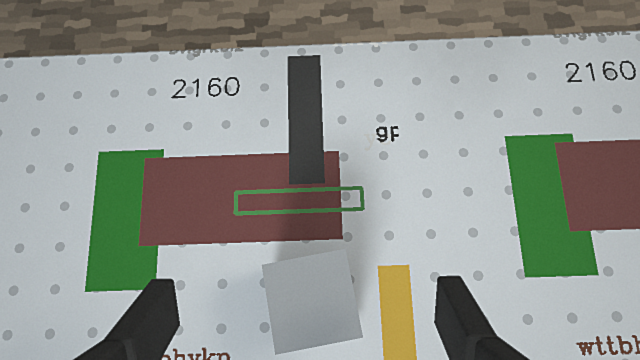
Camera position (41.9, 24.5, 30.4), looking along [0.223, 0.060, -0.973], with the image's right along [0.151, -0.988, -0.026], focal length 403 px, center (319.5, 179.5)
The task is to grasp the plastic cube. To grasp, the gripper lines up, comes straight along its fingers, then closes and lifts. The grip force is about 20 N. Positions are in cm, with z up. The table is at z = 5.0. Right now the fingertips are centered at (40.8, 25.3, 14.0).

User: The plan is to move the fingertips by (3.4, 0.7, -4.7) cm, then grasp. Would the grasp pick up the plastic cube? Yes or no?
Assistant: No

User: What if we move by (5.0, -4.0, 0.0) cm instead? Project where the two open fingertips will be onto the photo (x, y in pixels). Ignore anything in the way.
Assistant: (298, 194) and (543, 191)

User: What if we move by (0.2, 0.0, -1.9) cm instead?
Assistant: (194, 294) and (424, 292)

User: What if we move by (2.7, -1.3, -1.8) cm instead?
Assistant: (234, 243) and (460, 240)

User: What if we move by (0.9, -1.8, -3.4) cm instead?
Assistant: (244, 284) and (457, 282)

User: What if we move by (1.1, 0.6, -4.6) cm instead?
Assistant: (204, 272) and (402, 270)
